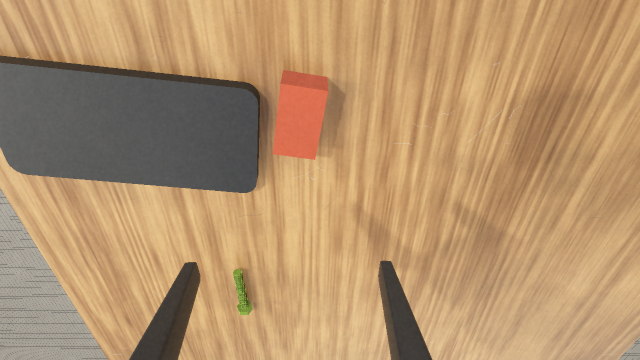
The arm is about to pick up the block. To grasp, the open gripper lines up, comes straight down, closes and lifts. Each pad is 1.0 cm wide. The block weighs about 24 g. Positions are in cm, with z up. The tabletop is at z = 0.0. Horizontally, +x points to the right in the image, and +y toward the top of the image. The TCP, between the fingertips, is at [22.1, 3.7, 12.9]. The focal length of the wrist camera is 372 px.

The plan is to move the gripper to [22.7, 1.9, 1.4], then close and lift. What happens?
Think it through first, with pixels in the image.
Open fingertips: [259, 146] and [361, 146]
Their height above the table: 1.4 cm
Way in: clear.
The fingers overlap it by 0.7 cm from their tips.
Width at the pads: 2.6 cm
Once gripped, the pads press on it head-on.
Weight: about 24 g
Center of mass: [299, 116], 2.0 cm horizontally from the middle of where it's gripped
The pads can hold that.
Answer: It's held firmly, and lifts cleanly.

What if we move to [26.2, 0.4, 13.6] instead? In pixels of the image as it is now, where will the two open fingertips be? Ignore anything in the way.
[313, 338] and [476, 336]

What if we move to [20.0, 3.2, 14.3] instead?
[127, 313] and [321, 311]

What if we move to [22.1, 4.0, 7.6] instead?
[225, 177] and [364, 176]

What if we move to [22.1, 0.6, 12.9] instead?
[213, 320] and [371, 318]

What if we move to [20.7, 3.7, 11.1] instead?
[175, 234] and [338, 233]

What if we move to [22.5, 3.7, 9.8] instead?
[224, 213] and [377, 212]

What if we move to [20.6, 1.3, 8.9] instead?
[197, 238] and [331, 237]

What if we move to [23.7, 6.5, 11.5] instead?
[237, 185] and [426, 184]
